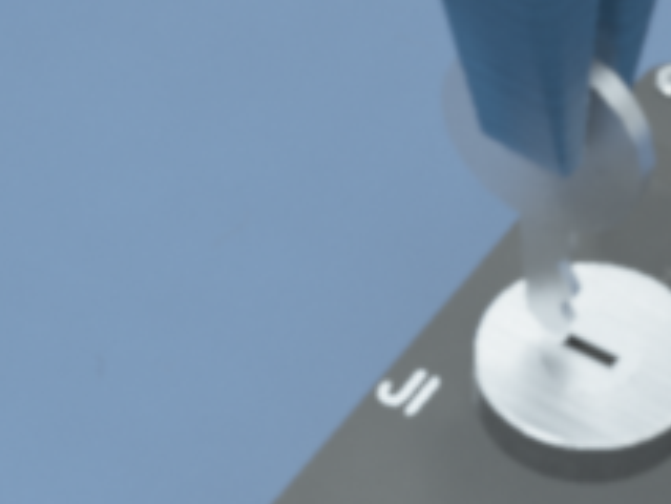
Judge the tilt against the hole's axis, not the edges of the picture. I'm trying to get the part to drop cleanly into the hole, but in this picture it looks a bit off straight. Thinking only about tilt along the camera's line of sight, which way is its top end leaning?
Away from the camera

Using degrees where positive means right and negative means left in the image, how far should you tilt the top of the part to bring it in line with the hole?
4°

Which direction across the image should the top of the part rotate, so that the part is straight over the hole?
Right

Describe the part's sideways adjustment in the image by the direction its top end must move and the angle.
Right, 4°

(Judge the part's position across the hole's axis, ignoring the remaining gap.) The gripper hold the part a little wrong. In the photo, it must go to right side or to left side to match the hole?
Right side

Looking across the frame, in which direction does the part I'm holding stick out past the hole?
To the left.

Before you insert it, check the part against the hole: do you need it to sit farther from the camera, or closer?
Closer

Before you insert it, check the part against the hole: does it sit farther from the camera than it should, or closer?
Farther
